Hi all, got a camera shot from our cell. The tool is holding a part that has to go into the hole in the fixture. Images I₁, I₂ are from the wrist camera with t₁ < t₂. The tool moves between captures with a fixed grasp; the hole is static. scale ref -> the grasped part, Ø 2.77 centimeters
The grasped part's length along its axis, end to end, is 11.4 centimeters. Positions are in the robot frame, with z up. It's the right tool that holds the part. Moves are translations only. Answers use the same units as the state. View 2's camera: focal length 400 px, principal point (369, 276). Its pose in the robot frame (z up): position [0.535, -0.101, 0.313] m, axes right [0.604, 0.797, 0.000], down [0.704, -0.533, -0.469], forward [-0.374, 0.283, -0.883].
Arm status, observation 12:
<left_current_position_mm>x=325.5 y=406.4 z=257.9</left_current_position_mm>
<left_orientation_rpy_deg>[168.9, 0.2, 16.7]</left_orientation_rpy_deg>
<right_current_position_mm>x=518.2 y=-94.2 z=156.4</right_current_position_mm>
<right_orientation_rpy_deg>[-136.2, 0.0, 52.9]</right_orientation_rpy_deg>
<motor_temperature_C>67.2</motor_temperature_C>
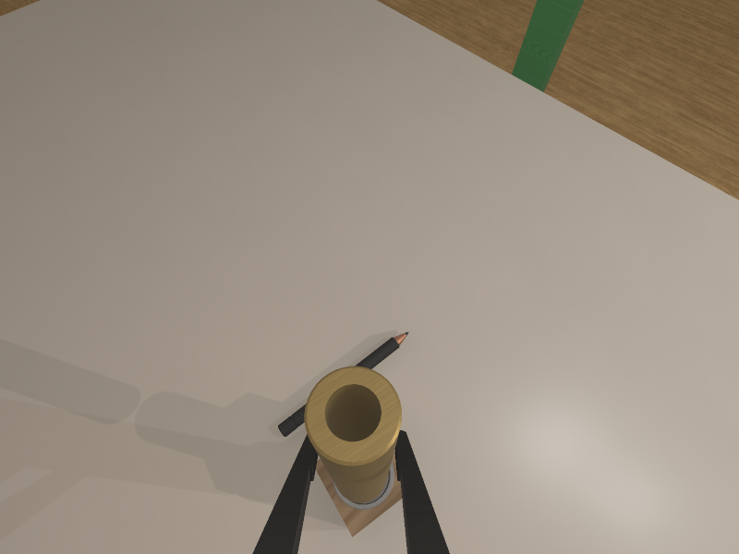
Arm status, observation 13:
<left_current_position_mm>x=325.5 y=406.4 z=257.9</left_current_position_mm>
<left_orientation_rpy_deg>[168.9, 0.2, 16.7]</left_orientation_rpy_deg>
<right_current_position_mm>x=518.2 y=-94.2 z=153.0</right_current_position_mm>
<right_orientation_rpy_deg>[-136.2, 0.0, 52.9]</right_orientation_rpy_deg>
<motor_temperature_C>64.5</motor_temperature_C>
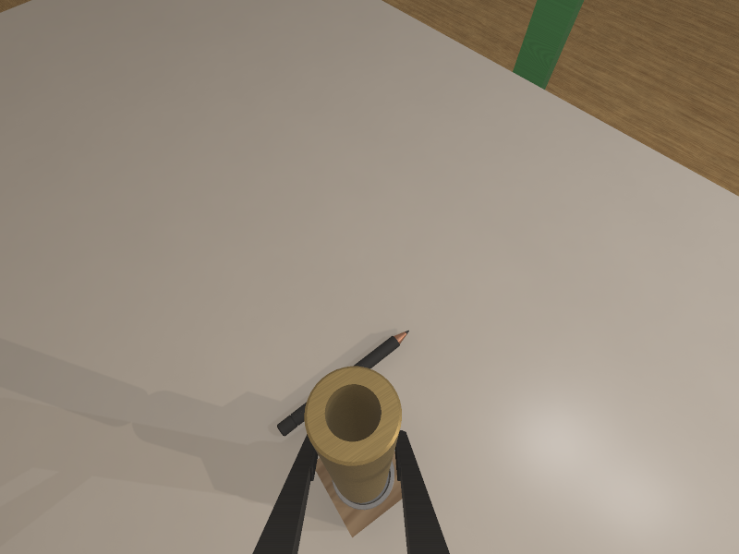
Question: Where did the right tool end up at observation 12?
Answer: x=518.2 y=-94.2 z=156.4
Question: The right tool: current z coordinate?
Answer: 153.0 mm
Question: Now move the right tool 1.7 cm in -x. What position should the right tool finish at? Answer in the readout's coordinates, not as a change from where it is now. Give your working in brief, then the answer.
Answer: Now at x=518.2 y=-94.2 z=153.0
Move by x=-17.0 y=0.0 z=0.0
x: 518.2 - 17.0 = 501.2
y: -94.2 + 0.0 = -94.2
z: 153.0 + 0.0 = 153.0
Final answer: x=501.2 y=-94.2 z=153.0
